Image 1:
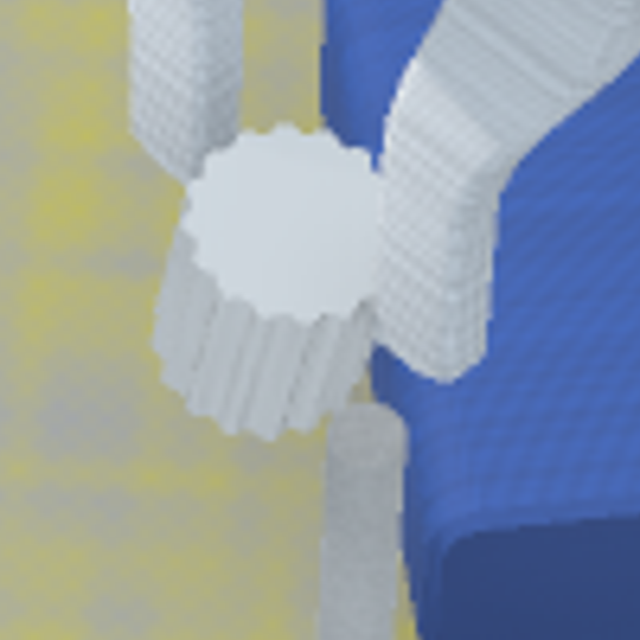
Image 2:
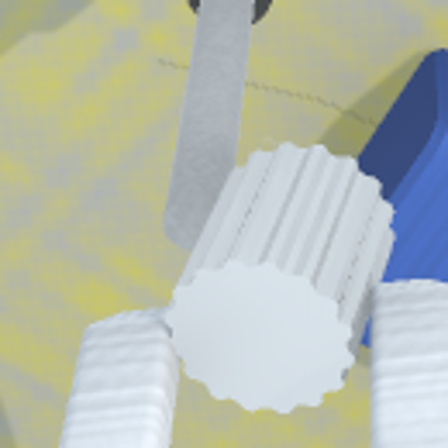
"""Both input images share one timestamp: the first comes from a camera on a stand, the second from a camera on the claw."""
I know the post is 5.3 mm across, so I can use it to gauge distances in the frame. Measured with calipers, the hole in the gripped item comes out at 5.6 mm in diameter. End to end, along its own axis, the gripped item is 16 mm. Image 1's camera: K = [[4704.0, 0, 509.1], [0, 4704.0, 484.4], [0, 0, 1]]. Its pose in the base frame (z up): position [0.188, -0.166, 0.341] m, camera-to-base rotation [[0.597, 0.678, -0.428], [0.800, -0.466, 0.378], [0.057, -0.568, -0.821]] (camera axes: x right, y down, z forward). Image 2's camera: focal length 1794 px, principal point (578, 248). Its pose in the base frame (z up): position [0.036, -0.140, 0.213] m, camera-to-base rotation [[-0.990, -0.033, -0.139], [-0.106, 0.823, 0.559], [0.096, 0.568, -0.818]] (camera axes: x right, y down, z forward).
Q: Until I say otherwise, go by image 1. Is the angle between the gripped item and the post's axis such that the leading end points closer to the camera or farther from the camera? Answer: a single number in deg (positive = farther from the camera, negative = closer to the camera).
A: +8

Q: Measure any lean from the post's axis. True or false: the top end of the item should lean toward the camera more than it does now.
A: False

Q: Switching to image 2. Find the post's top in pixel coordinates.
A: (195, 224)

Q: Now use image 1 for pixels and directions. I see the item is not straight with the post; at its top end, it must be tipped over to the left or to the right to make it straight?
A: It must be tipped to the left.

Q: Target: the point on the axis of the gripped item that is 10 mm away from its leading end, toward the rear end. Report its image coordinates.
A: (281, 271)

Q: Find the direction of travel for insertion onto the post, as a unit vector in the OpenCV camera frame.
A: [-0.06, 0.57, 0.82]

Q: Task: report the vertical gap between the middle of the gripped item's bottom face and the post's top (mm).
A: 2

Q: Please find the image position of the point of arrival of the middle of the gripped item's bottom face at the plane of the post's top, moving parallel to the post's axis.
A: (258, 356)

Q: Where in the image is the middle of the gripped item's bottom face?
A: (259, 342)

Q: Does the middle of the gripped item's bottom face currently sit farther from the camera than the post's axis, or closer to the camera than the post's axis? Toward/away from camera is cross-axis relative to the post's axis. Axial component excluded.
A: farther

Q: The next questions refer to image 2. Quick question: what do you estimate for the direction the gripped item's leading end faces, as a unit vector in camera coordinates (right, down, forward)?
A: [0.10, -0.57, 0.82]

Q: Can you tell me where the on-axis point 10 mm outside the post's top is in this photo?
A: (185, 296)

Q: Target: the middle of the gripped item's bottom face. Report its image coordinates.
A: (308, 217)

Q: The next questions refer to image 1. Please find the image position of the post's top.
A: (366, 434)

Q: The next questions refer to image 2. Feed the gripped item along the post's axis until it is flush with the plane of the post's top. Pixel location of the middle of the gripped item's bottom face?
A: (309, 206)

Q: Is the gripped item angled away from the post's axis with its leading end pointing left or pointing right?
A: right
